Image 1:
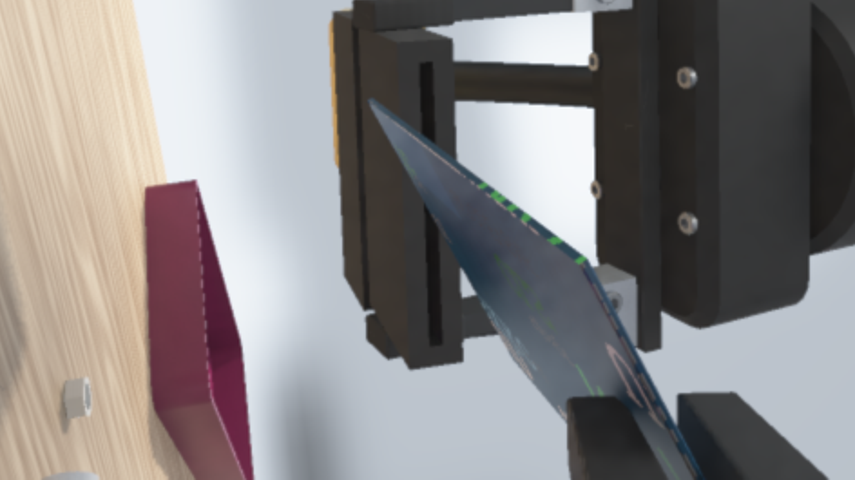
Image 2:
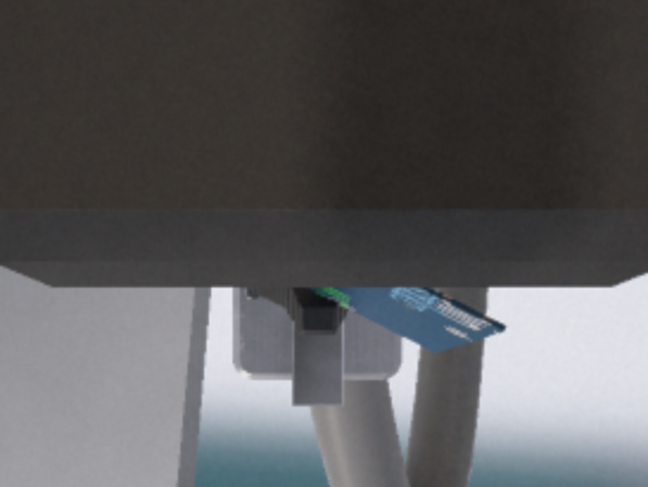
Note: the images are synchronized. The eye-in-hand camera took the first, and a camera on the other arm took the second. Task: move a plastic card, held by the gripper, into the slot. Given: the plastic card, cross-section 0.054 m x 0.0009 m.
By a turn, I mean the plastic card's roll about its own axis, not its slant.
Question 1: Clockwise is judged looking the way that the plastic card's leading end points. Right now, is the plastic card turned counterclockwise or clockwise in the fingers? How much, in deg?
Counterclockwise, 26.6 degrees

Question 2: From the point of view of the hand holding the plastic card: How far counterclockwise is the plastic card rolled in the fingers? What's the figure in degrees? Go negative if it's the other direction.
26.6

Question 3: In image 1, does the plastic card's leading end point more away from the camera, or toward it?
Away

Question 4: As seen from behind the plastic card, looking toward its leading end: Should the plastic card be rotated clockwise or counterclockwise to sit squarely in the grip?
Clockwise

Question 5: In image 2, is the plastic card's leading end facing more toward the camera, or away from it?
Toward

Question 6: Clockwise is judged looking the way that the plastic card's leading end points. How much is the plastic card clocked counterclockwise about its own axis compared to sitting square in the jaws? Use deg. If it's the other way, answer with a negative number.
26.6
